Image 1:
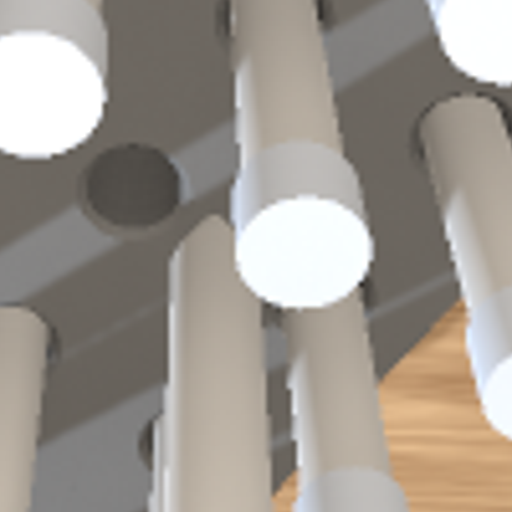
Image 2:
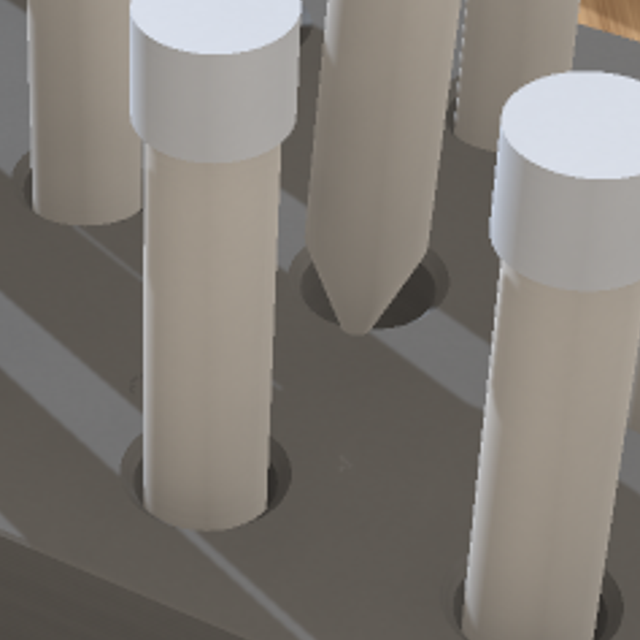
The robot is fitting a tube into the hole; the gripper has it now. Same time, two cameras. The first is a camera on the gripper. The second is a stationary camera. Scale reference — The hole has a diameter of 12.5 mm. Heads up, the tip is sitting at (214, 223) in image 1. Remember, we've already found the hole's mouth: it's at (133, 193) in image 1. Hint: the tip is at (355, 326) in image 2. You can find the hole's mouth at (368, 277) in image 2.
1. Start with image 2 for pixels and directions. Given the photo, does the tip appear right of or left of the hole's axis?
Left
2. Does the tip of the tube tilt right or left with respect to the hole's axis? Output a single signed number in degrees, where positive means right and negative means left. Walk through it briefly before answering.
Tip at (355, 326)
30 mm back along its center line: (388, 42)
If it were straight, that would be at (374, 46)
The difference has a component of 14.2 px right
At about 12.22 px/mm, that's 14.2 / 12.22 = 1.2 mm
Its back end leans asin(1.2 / 30) = 2° that way, so its tip points left
Answer: -2
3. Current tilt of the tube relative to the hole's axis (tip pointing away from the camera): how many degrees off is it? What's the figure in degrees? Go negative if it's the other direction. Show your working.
If it were straight, the tube would be seen about 50° from end-on
It's seen about 52° from end-on
Its back end leans 52 - 50 = 2° farther from the camera, so its tip points closer to the camera
Answer: -2
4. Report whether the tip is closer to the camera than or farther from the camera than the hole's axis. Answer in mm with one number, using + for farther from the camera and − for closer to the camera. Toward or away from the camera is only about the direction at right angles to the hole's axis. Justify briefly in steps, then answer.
Image 2: tip at (355, 326), hole at (368, 277)
Image 1: tip at (214, 223), hole at (133, 193)
Let g be the gap along the axis, d the offset away from image 2's camera, and s the offset to the right in image 2
s ≈ -0.8 mm
In image 2 it looks -4.4 mm out along the axis: 0.78 g + 0.63 d = -4.4
In image 1 it looks 10.5 mm across the axis (right is positive): -0.99 d + 0.13 s = 10.5
Solving: g = 3.0 mm, d = -10.7 mm
Answer: -10.7
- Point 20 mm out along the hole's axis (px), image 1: (130, 288)
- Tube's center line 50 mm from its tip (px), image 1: (218, 497)
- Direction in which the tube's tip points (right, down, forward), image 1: [-0.01, -0.40, 0.92]
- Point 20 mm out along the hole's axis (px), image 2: (380, 101)
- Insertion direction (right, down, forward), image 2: [0.05, 0.73, 0.68]
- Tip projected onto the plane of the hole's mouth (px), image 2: (354, 352)
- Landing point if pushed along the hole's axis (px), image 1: (213, 210)
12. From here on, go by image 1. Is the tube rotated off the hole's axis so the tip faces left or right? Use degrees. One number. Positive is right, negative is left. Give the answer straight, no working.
1
